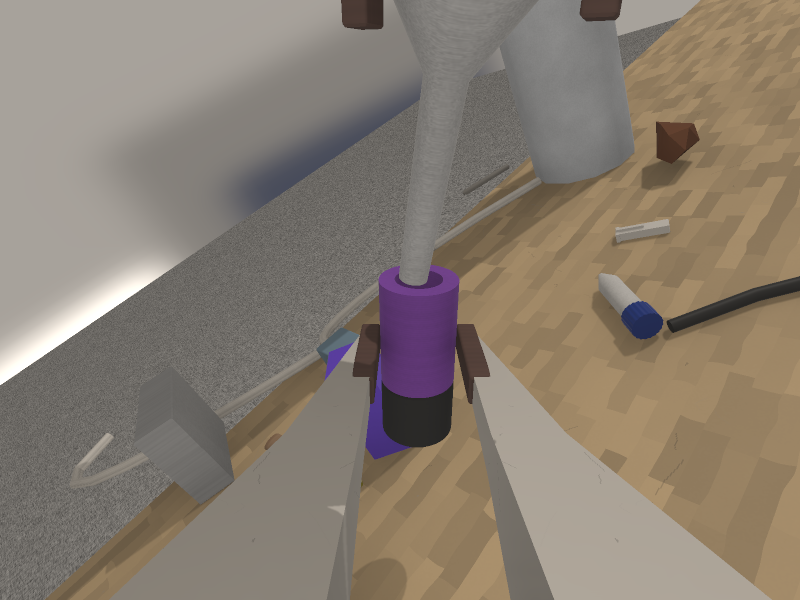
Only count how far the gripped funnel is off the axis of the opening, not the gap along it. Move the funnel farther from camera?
Yes
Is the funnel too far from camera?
No
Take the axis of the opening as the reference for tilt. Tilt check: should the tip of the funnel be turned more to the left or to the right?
right
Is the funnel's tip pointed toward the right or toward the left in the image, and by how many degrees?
Toward the left, 8°
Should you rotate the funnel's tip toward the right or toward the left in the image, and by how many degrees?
Toward the right, 8°
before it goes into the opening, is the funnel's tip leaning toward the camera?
no
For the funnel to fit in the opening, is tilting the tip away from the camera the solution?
No
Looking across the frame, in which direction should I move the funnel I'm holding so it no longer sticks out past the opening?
To the right.
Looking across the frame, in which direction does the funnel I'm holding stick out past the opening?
To the left.
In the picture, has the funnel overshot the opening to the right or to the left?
It has overshot to the left.
